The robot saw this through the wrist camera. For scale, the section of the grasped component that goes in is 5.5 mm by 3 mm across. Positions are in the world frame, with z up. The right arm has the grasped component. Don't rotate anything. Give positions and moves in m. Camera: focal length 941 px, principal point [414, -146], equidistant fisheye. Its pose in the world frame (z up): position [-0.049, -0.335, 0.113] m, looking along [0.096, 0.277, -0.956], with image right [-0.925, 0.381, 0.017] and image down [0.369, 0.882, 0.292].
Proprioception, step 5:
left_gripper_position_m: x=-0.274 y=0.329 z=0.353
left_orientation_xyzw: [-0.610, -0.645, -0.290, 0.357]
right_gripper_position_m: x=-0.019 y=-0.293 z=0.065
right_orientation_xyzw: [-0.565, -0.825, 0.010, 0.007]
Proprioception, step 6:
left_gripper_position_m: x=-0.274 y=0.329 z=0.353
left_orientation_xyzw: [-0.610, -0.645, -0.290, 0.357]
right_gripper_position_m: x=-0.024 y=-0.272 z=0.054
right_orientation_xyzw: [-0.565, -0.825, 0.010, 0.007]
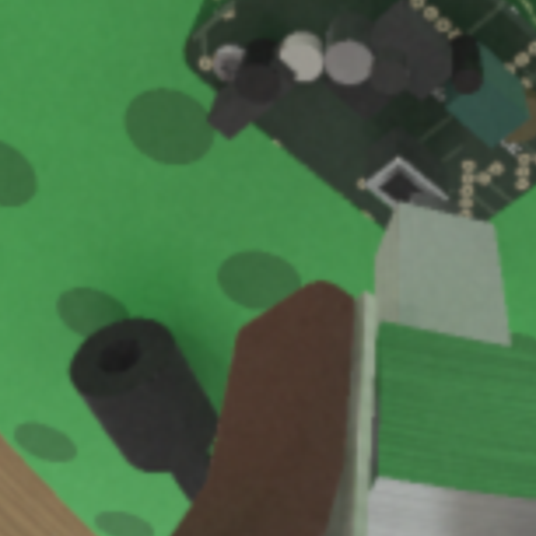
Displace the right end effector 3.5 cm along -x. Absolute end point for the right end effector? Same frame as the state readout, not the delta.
x=-0.059 y=-0.272 z=0.054
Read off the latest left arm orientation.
[-0.610, -0.645, -0.290, 0.357]
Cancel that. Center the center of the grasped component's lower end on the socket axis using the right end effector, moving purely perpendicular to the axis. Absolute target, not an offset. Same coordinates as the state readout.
x=-0.022 y=-0.275 z=0.054
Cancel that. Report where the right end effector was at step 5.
x=-0.019 y=-0.293 z=0.065
